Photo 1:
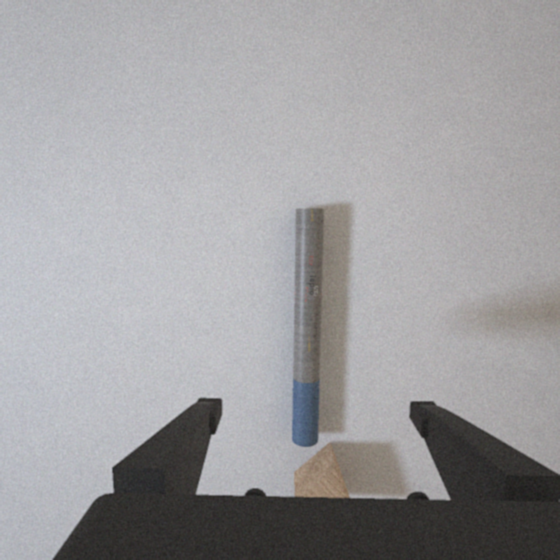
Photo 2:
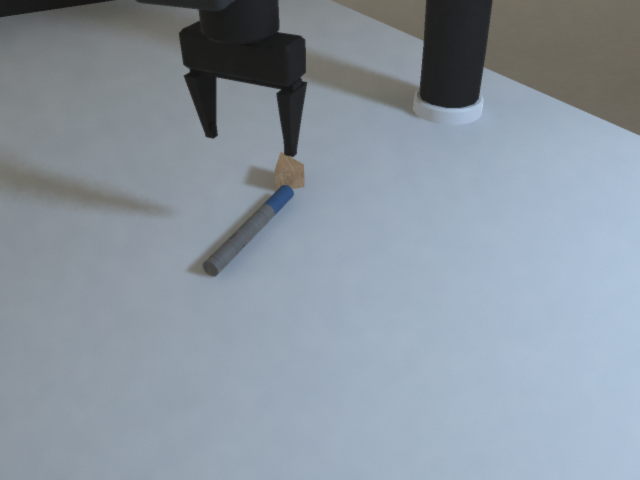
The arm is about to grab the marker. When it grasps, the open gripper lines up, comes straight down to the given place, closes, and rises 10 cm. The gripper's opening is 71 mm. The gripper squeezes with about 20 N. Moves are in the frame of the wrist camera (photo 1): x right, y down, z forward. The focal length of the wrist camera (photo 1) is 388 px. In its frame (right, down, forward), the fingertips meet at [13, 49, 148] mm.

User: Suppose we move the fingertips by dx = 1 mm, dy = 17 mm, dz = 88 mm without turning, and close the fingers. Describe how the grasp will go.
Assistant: It's held firmly, and lifts cleanly.

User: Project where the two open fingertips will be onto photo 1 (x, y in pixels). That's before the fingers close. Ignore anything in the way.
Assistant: [246, 388] and [363, 389]
